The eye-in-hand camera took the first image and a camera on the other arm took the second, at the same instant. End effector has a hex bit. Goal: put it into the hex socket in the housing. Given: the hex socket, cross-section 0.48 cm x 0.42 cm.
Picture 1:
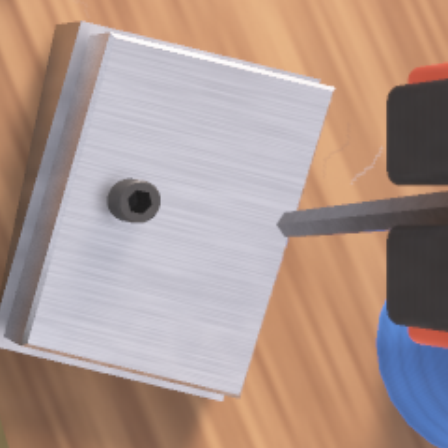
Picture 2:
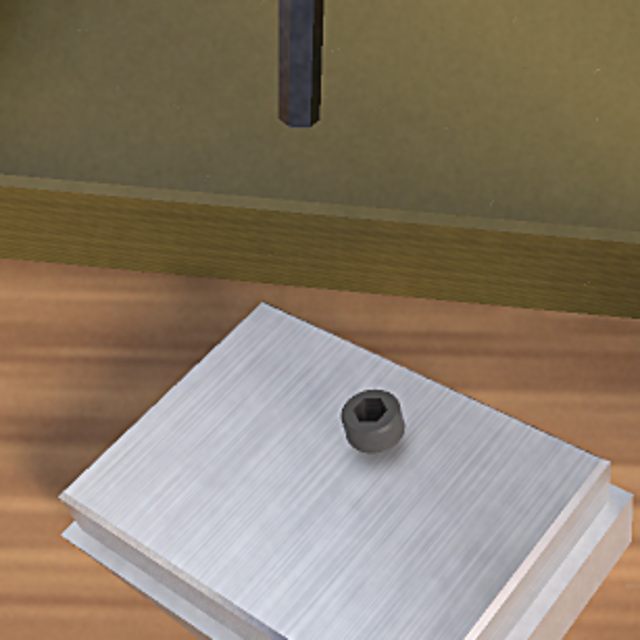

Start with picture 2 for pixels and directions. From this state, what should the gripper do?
Swing the hex bit's rear end 15.4 degrees to the left and 7.7 degrees nearer to the camera, pivoting on its tip. Twist it 13.7 degrees clockwise, as seen from its rear end. Move the hex bit 0.5 mm to the left. Then guide it straight in.
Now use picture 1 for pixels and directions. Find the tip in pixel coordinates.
[291, 224]
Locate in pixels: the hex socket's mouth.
[139, 202]
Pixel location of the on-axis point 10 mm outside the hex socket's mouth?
[168, 206]
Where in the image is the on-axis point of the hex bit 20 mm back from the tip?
[347, 219]
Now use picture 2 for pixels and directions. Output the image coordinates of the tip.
[298, 121]
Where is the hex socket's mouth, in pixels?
[370, 410]
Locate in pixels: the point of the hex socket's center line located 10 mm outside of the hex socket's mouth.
[356, 358]
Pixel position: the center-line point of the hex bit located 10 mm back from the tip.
[301, 15]
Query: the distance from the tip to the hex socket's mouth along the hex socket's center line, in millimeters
44.0
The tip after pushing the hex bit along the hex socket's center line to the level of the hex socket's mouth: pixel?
[374, 410]
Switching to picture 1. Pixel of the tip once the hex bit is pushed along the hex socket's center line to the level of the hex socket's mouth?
[139, 199]
